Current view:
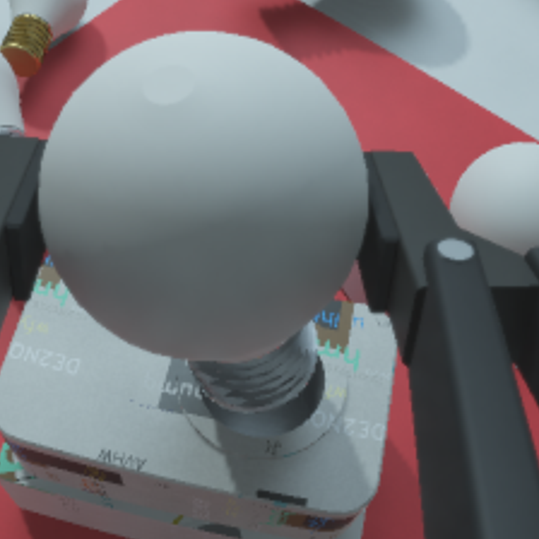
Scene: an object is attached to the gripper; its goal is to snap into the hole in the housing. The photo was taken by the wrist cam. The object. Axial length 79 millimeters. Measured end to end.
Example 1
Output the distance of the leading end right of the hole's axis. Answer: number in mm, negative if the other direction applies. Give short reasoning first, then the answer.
Leading end at (254, 357), hole at (261, 377)
Gap along the axis ≈ 10.5 mm
Pushed straight in, it lands at (251, 377)
Its miss has a component of 10.4 px left
Scale that way ≈ 4.73 px/mm
Offset = 10.4 / 4.73 = 2.2 mm
Answer: -2.2
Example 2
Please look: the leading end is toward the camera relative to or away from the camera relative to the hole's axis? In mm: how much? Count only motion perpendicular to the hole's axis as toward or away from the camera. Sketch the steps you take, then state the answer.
Leading end at (254, 357), hole at (261, 377)
Gap along the axis ≈ 10.5 mm
Pushed straight in, it lands at (251, 377)
Its miss has a component of 1.9 px toward the camera
Scale that way ≈ 4.3 px/mm
Offset = 1.9 / 4.3 = 0.4 mm
Answer: Toward, 0.4 mm
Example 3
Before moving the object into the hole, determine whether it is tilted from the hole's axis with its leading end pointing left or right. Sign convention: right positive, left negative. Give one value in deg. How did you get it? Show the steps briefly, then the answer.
Leading end at (254, 357)
50 mm back along its center line: (210, 217)
If it were straight, that would be at (277, 223)
The difference has a component of 67.3 px left
At about 6.66 px/mm, that's 67.3 / 6.66 = 10.1 mm
Its rear end leans asin(10.1 / 50) = 12° that way, so its leading end points right
Answer: 12
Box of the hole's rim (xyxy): [197, 320, 325, 436]
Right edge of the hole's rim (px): (324, 388)
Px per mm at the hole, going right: 4.7
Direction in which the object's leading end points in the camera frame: [0.14, 0.66, 0.74]
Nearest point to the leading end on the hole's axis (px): (265, 357)
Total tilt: 12°
